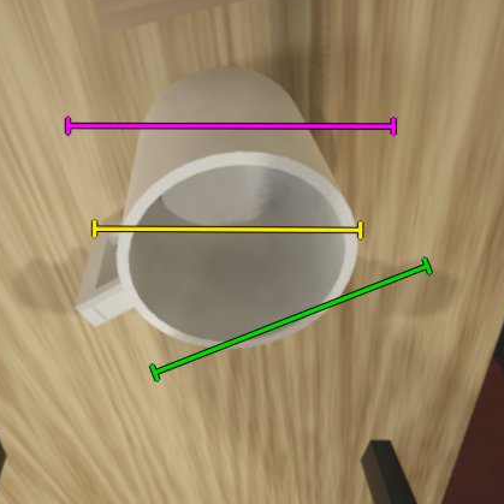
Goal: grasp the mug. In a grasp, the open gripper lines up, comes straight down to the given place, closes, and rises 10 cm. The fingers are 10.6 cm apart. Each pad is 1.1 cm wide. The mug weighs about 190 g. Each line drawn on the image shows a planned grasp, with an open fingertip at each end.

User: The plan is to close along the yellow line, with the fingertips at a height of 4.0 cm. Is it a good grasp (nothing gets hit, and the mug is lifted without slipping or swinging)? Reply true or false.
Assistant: true
